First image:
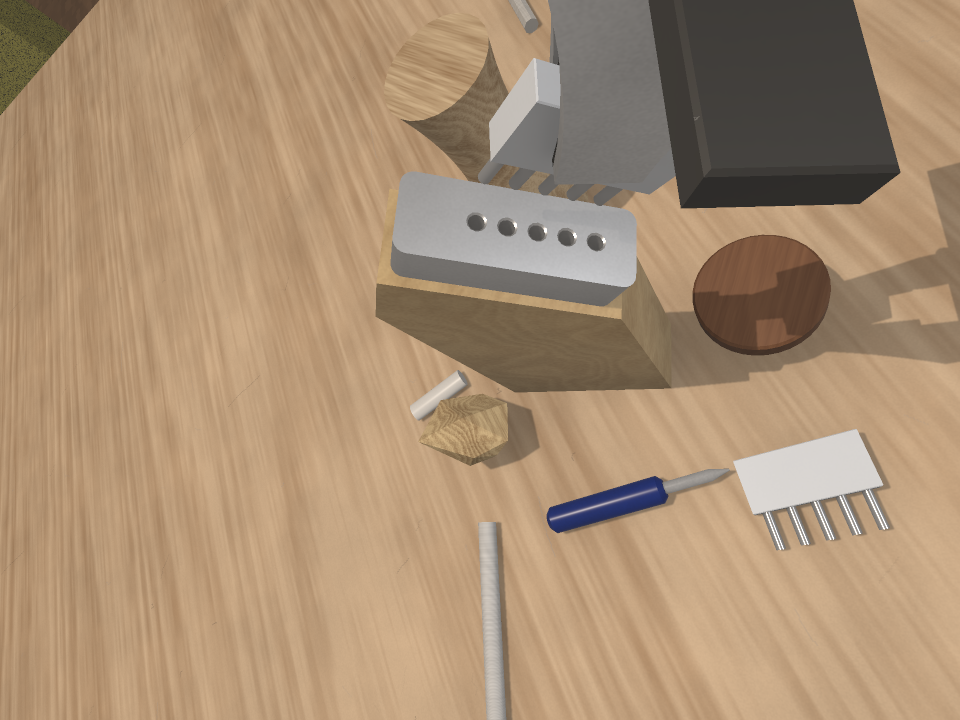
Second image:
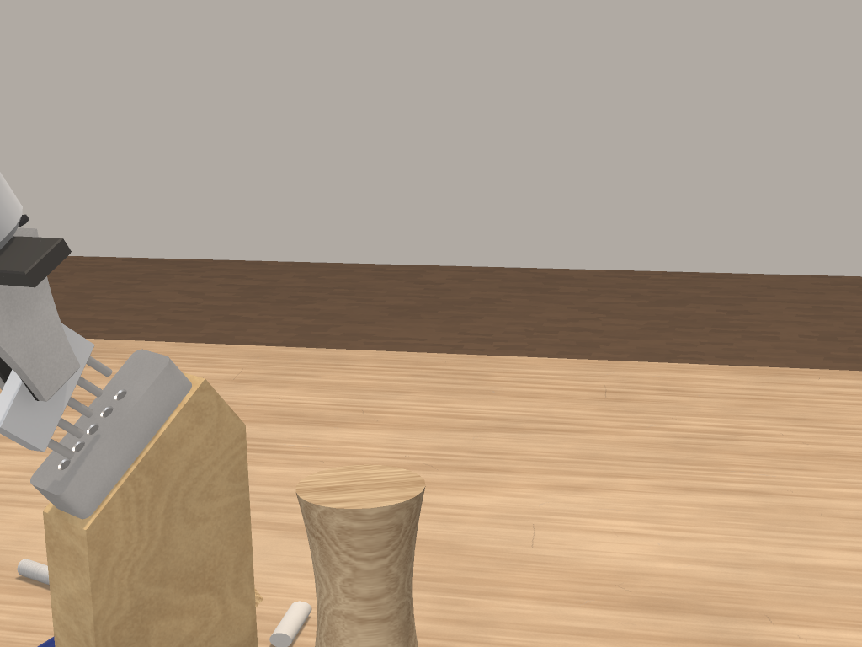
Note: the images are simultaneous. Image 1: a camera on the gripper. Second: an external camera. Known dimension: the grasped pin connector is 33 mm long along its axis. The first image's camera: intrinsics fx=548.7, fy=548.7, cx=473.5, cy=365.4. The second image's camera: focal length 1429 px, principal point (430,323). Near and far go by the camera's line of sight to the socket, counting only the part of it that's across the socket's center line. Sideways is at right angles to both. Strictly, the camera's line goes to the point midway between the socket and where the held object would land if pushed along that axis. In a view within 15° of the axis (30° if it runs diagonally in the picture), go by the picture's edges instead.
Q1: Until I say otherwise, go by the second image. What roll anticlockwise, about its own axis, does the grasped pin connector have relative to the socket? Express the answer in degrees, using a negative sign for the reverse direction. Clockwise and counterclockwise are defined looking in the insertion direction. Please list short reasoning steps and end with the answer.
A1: Across its leading end, its midline runs from (69,459) to (110,369)
Matched to the socket, that would run from (65,458) to (114,370)
So it's rolled about 7° anticlockwise
Answer: 7

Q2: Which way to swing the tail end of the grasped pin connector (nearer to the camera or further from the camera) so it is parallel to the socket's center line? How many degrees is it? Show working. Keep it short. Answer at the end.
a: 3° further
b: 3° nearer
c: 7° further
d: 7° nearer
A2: Leading end at (90,413)
10 mm back along its center line: (69,401)
If it were straight, that would be at (73,396)
The difference has a component of 0.7 px nearer to the camera
At about 1.49 px/mm, that's 0.7 / 1.49 = 0.5 mm
Its tail end leans asin(0.5 / 10) = 3° that way, so its leading end points further from the camera
Answer: a

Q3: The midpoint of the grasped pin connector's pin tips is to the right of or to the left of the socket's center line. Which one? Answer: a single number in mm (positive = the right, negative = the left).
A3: 3.1

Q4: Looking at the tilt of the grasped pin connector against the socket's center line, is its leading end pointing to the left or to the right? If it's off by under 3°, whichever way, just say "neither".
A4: right

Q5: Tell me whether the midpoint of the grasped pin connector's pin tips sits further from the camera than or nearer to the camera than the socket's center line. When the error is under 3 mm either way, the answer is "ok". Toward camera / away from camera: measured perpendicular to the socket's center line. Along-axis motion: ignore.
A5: nearer

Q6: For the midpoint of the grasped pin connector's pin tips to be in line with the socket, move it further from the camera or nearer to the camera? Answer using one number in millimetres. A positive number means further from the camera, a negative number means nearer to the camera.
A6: 5.9
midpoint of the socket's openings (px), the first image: (537,232)
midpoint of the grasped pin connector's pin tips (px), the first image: (543,189)
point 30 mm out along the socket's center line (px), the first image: (579,164)
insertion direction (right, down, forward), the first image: [-0.18, 0.23, 0.96]
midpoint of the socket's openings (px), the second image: (92,429)
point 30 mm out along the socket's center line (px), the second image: (40,376)
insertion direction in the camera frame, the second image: [0.45, 0.65, 0.61]
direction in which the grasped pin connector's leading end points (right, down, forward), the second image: [0.56, 0.48, 0.67]
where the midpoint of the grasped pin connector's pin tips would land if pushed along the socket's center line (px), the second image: (105,429)
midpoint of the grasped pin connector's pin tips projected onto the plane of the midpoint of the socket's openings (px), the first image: (533,208)

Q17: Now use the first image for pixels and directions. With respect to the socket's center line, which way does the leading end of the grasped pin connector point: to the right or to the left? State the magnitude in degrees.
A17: left, 11°

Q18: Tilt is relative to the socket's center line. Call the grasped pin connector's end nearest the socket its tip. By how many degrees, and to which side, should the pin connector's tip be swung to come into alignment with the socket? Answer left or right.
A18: 11 degrees, right
